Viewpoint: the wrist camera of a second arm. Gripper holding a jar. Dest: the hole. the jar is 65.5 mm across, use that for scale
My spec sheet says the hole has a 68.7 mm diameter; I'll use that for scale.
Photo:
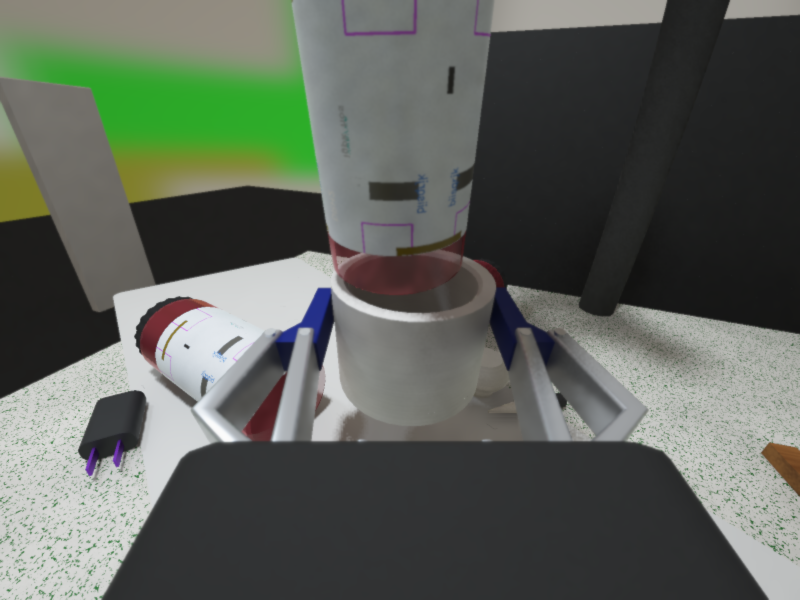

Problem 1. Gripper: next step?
Swing the jar's tail end 7.0° away from the viewer, pivoting on its leading end. Move the jar 8.3 mm to the right. Then push it straight in.
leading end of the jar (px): (397, 259)
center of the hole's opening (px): (412, 276)
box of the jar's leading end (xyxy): [337, 233, 457, 294]
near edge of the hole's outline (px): (413, 310)
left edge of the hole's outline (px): (348, 273)
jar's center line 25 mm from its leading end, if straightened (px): (398, 211)
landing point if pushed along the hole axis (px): (397, 275)
